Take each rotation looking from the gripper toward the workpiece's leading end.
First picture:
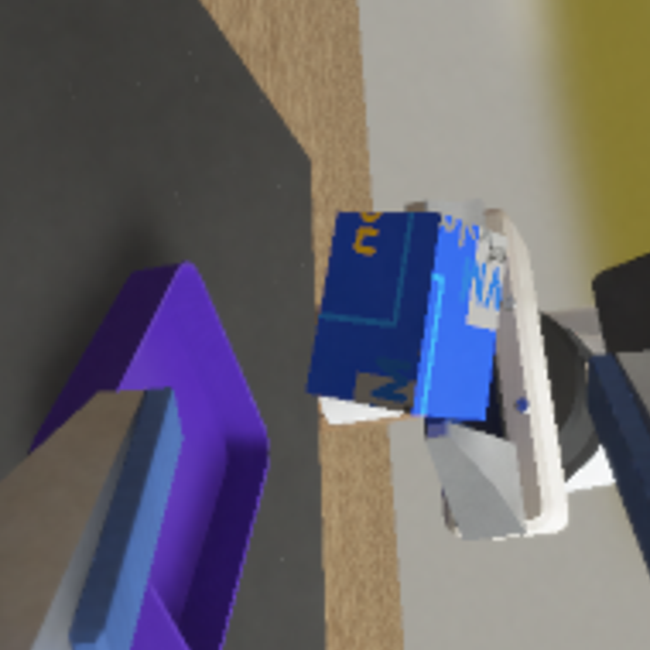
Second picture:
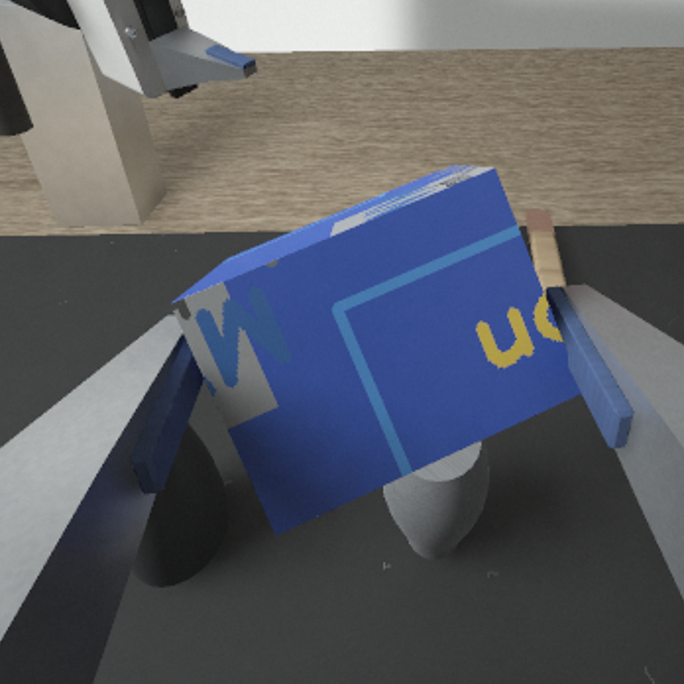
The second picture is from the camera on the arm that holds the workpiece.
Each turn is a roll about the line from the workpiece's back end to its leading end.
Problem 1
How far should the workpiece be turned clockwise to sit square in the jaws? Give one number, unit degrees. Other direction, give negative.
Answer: 19

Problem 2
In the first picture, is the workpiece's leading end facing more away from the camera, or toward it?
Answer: toward
